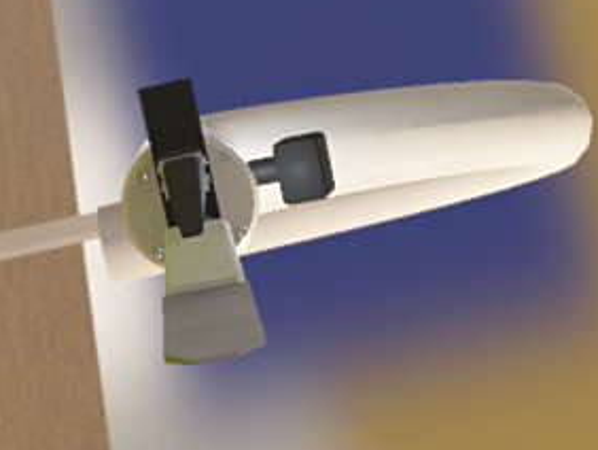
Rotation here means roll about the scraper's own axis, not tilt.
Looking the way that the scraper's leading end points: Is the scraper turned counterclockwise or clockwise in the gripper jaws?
Counterclockwise
